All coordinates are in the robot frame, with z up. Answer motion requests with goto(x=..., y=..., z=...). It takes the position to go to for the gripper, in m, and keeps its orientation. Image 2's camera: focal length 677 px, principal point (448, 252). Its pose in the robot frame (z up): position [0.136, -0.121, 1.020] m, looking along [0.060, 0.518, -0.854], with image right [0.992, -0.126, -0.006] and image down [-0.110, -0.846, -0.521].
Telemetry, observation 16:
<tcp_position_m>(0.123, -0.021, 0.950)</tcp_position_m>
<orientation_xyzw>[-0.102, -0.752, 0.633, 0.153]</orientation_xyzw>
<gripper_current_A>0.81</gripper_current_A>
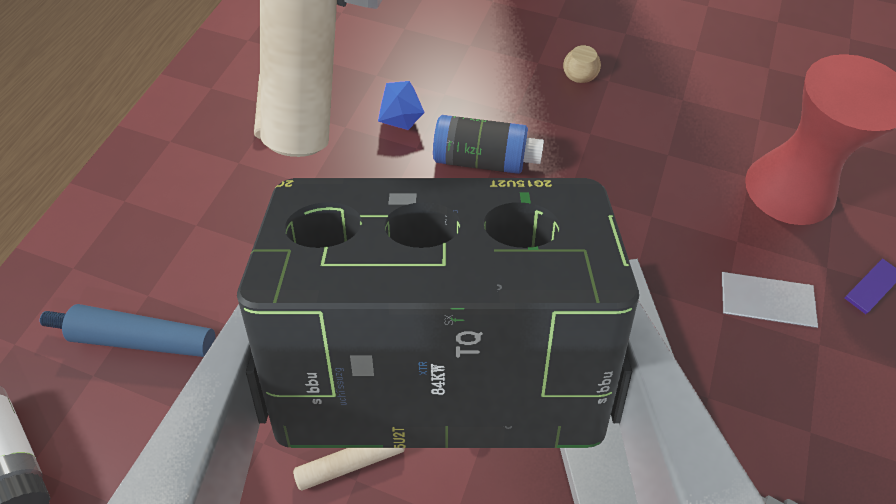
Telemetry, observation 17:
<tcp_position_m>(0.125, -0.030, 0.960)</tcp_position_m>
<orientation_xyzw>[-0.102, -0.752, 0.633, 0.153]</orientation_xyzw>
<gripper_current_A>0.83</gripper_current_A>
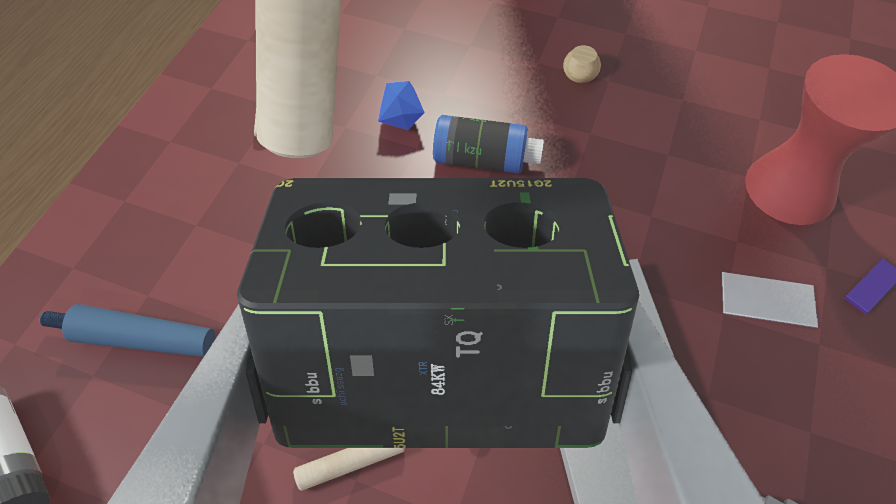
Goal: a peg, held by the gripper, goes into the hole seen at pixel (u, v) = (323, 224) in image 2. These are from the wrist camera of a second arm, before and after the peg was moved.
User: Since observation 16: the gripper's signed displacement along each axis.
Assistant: (0.002, -0.009, 0.010)

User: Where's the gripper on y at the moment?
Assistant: -0.030 m
